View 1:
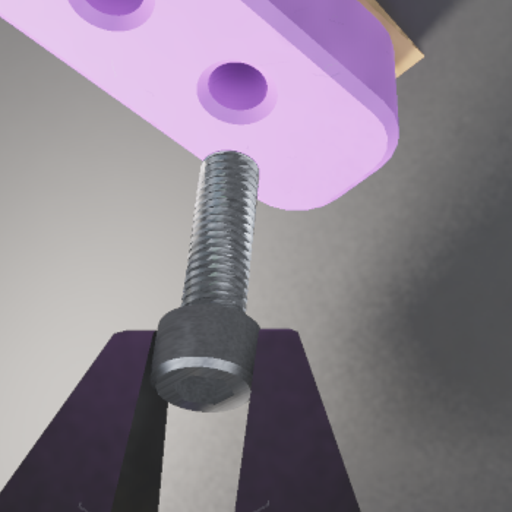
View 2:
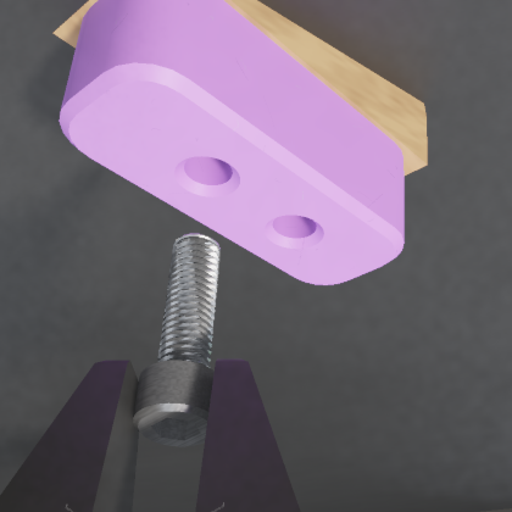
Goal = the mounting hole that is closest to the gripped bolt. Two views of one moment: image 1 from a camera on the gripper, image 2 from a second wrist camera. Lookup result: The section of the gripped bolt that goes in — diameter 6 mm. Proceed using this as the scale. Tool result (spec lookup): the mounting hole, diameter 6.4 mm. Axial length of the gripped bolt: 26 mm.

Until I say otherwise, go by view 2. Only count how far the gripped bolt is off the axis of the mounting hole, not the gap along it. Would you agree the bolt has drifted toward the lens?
Yes

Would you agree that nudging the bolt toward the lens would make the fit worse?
Yes

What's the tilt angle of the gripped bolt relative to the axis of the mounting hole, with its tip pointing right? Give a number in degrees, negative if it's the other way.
-1

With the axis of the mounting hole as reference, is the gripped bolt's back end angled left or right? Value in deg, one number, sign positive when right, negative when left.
1

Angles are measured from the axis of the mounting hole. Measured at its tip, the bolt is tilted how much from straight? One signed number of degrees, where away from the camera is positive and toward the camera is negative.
+8°
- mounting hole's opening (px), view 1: [237, 93]
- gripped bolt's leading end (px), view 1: [230, 168]
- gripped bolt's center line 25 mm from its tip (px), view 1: [204, 385]
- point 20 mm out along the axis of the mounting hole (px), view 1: [223, 222]
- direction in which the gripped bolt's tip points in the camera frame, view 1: [-0.01, -0.82, 0.57]
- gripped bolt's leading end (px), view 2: [197, 247]
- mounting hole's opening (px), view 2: [207, 177]
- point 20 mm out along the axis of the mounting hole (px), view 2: [190, 310]
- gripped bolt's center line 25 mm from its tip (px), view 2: [176, 425]
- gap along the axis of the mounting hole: 11 mm
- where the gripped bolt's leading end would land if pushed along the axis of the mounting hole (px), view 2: [206, 174]
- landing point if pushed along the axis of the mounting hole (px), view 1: [238, 98]
